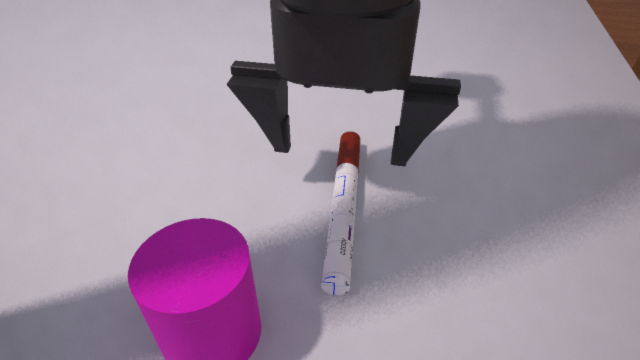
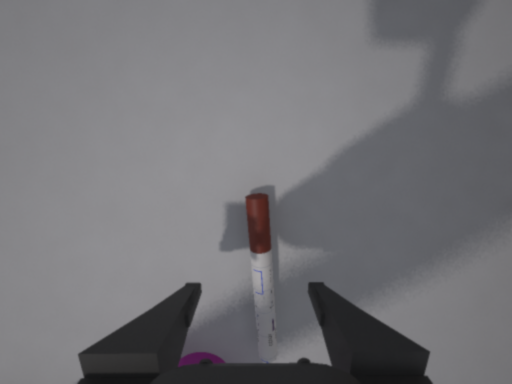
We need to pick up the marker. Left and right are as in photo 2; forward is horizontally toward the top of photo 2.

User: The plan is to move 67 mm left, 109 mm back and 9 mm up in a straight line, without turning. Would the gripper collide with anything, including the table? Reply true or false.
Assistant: true
